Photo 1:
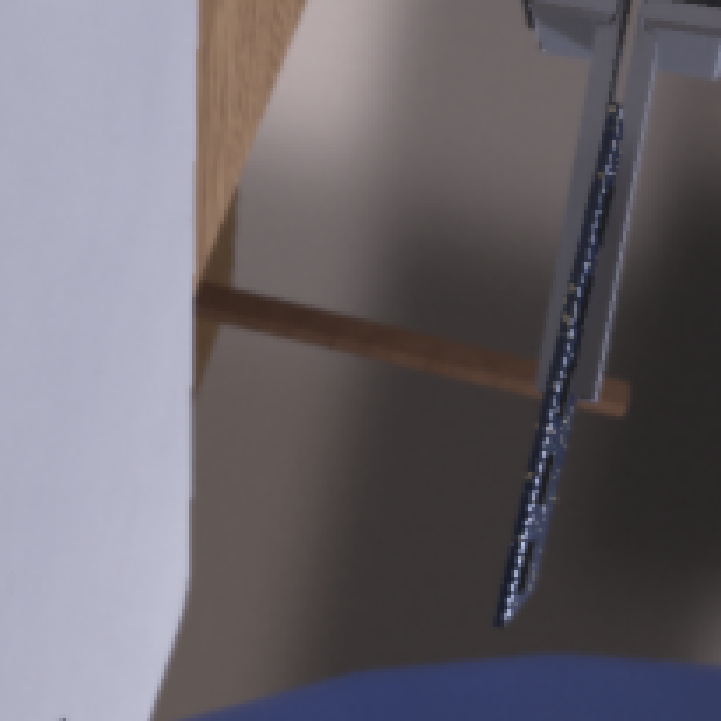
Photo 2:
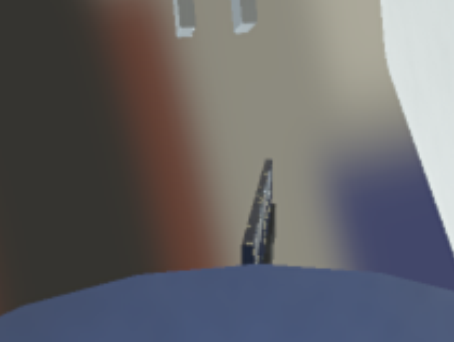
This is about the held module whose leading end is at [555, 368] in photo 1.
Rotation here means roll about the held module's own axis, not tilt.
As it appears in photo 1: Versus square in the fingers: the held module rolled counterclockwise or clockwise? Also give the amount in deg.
3° clockwise
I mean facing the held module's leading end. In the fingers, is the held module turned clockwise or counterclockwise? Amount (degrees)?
3° clockwise
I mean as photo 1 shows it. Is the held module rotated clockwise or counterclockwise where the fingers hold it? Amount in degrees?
3° clockwise
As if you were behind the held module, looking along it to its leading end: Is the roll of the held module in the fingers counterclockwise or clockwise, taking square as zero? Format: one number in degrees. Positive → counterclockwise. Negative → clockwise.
+3
